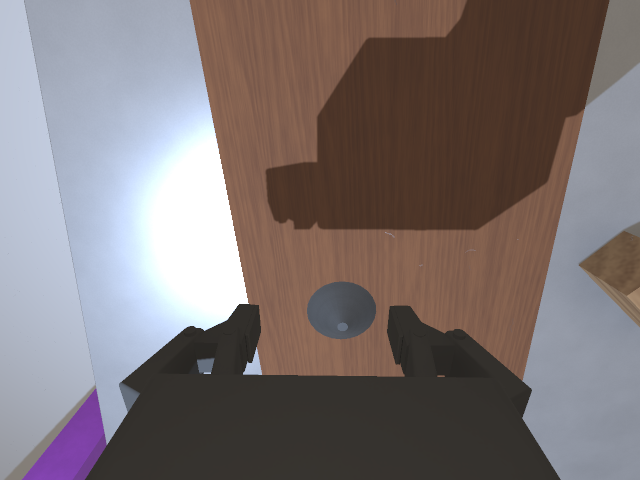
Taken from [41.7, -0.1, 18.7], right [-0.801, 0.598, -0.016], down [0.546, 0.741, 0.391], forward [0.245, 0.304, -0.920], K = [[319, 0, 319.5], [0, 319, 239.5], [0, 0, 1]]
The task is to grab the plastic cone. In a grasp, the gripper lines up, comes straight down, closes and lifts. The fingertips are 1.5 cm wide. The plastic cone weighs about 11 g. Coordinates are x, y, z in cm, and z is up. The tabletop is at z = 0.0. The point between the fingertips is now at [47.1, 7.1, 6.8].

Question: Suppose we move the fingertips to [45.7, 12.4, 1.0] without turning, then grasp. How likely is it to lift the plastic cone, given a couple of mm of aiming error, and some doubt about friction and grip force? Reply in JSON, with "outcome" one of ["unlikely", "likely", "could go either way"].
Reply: {"outcome": "unlikely"}

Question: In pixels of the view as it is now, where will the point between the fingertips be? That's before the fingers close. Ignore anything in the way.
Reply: [388, 306]

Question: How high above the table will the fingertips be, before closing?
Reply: 1.0 cm

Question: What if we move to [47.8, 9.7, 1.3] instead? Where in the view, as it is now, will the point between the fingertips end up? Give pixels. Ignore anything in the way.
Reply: [338, 298]

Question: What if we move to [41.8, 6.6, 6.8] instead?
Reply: [420, 248]

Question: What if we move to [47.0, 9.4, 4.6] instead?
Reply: [350, 321]

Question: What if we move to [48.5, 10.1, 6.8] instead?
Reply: [336, 372]
